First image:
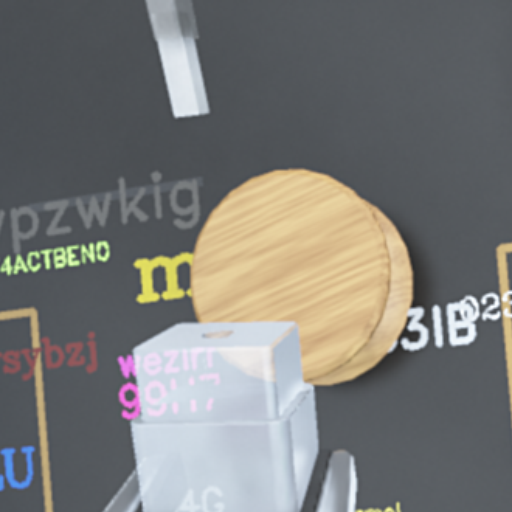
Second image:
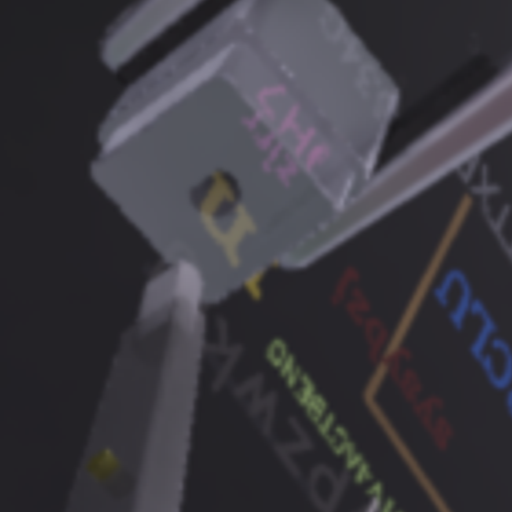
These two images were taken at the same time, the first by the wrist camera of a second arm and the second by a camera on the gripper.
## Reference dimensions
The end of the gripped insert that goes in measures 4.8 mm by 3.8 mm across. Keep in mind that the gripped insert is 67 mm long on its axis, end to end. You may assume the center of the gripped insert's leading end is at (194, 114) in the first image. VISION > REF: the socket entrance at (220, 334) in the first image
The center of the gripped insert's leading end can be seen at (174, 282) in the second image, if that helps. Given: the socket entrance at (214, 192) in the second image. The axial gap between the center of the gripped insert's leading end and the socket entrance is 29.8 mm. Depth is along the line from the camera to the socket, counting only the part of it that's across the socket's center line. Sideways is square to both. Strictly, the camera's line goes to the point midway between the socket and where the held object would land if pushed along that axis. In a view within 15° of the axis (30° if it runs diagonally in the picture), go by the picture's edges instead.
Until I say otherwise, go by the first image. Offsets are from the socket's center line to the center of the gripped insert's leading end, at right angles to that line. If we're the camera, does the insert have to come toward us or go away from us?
away from us

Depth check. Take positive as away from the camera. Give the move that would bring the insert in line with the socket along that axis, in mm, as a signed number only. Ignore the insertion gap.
+4.1

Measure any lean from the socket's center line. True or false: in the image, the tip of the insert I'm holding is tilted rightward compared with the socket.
True
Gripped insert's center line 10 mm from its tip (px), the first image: (176, 31)
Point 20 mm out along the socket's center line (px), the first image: (204, 191)
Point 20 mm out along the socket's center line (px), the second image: (172, 270)
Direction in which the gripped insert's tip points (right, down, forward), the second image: [-0.11, -0.52, 0.85]
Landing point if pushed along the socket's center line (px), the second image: (237, 163)
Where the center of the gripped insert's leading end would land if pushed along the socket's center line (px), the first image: (219, 339)

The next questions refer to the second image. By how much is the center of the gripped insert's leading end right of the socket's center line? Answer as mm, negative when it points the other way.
0.7

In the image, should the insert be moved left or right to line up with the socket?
Left
